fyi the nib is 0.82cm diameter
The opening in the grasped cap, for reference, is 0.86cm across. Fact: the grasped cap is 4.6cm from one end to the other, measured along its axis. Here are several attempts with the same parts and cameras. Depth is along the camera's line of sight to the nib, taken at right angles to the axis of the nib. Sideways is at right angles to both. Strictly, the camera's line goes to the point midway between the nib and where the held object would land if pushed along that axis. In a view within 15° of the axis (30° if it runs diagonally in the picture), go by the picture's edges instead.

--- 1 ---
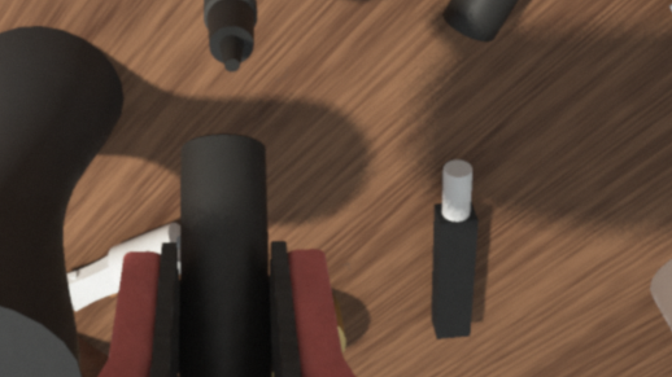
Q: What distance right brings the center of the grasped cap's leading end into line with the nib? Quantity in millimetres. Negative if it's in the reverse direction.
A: 1.6
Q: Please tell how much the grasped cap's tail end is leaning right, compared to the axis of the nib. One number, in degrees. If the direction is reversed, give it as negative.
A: -1
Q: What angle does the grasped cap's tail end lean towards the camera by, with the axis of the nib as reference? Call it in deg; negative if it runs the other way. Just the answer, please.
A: -32
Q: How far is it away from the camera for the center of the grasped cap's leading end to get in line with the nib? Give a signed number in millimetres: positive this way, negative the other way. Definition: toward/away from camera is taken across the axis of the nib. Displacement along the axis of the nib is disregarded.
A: 0.0
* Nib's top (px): (232, 65)
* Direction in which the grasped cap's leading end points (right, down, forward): [0.00, -0.94, 0.34]
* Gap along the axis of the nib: 20.7 mm

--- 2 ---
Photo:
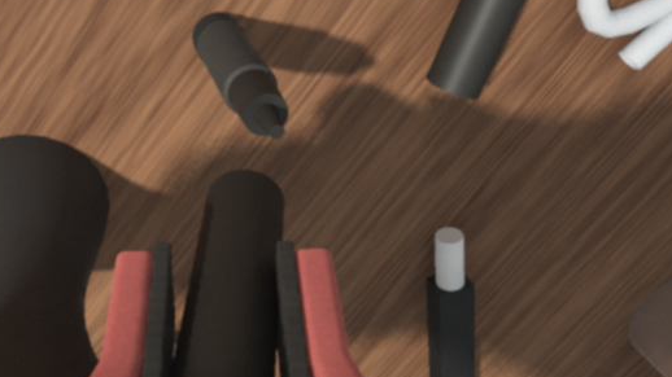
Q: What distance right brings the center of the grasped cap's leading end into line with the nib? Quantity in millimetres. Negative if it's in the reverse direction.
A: 9.1
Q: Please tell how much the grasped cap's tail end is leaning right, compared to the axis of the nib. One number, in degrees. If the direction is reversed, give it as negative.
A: -18
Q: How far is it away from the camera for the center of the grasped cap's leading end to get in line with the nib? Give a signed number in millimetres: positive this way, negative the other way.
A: -5.2
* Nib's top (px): (277, 132)
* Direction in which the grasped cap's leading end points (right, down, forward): [0.11, -0.51, 0.85]
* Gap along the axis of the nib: 4.5 mm

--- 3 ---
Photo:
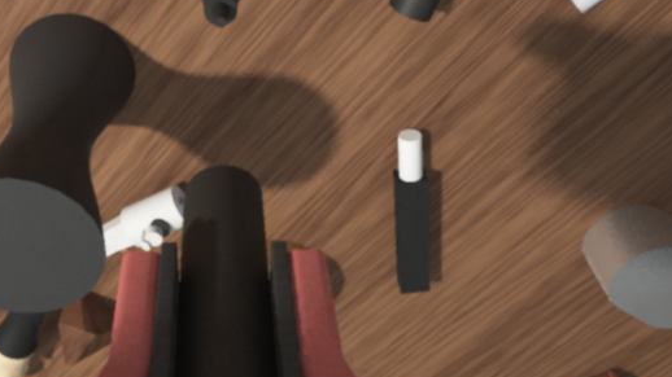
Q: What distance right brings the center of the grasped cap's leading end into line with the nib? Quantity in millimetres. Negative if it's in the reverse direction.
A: 0.0
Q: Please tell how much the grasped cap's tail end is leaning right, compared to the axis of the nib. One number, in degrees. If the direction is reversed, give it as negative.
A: 0
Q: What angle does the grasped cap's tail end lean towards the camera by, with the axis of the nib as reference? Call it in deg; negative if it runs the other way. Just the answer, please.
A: 0
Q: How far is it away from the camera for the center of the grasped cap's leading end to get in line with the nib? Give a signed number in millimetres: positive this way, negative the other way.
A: 0.0
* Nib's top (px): (220, 22)
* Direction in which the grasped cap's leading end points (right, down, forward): [0.00, -0.56, 0.83]
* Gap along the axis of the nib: 59.9 mm

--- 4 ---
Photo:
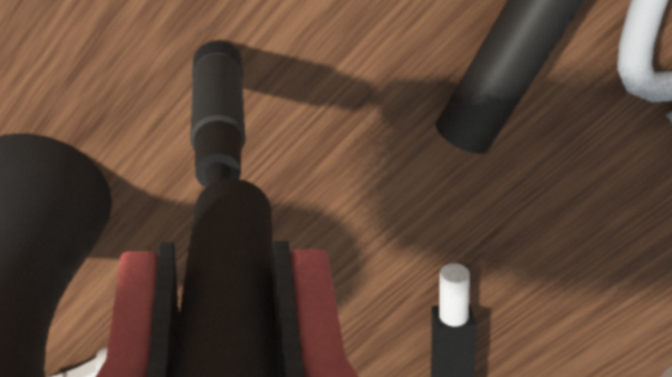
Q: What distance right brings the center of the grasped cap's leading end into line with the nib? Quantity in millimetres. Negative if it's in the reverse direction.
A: -2.2
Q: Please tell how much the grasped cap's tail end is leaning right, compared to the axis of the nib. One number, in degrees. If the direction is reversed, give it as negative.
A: -3
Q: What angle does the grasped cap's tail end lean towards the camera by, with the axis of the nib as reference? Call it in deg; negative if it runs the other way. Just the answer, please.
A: 10
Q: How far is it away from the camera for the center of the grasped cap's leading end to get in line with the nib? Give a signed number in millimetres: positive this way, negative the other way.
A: -0.3
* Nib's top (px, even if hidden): (218, 196)
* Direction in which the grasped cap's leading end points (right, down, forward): [0.05, -0.42, 0.91]
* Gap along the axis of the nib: 3.5 mm

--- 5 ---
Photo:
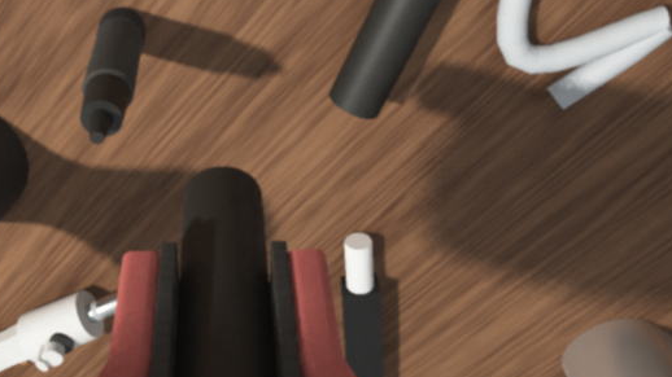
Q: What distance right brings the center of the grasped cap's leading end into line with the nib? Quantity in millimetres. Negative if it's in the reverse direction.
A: -20.6
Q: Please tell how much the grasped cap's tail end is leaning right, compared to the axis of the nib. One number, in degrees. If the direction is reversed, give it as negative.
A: 0
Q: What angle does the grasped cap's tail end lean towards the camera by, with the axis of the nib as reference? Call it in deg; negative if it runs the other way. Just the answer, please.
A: 0
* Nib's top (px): (97, 138)
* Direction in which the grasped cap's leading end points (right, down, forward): [0.00, -0.55, 0.84]
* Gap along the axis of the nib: 15.3 mm

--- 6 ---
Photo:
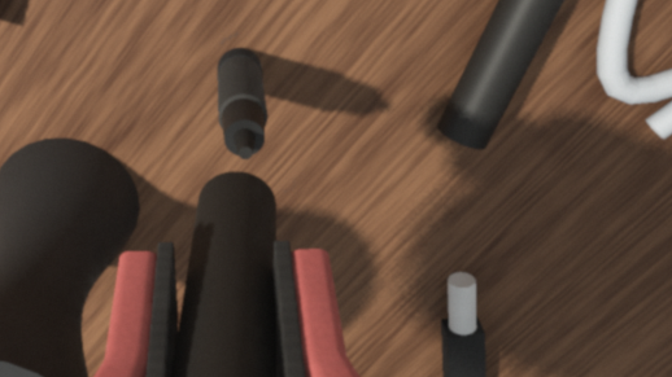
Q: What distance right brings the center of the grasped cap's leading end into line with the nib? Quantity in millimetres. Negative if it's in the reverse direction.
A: 1.9
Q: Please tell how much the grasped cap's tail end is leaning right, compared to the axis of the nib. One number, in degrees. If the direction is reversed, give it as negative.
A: -4
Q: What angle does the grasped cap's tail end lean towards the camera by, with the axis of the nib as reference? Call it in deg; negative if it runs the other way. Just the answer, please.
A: -4
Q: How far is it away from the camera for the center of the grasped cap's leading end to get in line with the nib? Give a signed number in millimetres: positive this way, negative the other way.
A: 1.6
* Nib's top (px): (245, 153)
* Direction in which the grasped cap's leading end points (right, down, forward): [0.07, -0.49, 0.87]
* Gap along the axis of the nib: 19.9 mm

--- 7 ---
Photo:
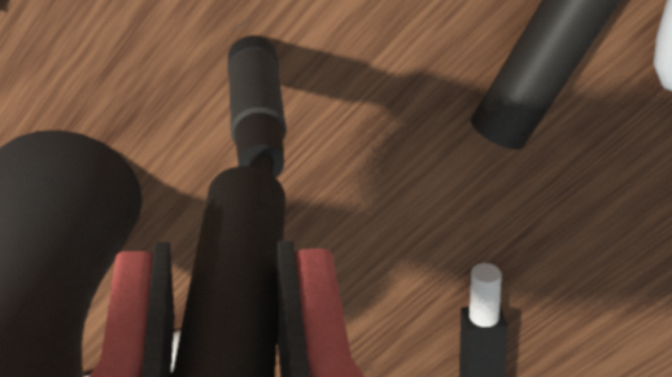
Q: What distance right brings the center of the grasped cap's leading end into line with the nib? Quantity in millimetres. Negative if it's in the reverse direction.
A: 2.6
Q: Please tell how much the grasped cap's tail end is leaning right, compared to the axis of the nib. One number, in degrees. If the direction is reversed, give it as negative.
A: -6
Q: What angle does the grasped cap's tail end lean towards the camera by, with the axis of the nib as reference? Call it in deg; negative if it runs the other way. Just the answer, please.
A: 1
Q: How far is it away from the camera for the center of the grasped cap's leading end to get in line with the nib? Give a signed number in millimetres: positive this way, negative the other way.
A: 0.8
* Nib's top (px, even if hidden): (263, 186)
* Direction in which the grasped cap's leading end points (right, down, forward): [0.11, -0.55, 0.83]
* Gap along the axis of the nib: 3.4 mm

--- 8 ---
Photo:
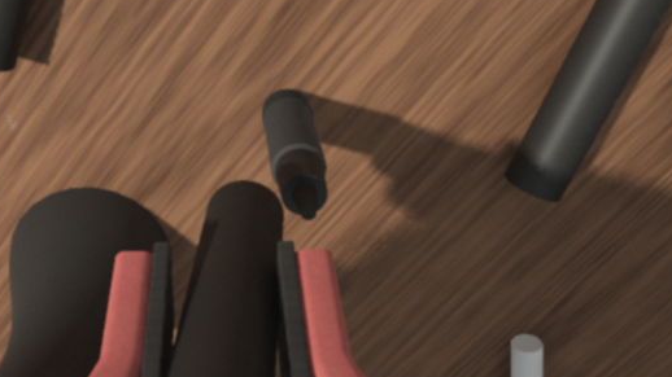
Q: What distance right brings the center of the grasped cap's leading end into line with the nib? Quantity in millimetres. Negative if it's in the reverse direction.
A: 9.5
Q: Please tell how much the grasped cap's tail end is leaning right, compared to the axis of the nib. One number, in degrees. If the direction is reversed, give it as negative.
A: -6
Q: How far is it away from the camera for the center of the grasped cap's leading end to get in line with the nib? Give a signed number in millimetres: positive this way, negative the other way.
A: 1.8
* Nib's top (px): (308, 213)
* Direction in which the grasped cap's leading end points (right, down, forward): [0.11, -0.40, 0.91]
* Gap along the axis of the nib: 0.7 mm
